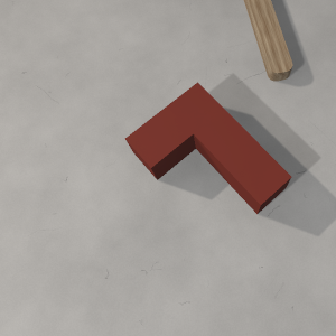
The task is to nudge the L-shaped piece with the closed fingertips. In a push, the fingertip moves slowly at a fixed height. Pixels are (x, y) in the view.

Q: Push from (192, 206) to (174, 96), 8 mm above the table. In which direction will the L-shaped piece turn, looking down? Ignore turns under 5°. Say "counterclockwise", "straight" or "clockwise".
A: clockwise

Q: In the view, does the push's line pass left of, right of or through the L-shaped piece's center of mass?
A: Left of it

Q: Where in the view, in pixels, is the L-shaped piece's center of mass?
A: (209, 146)
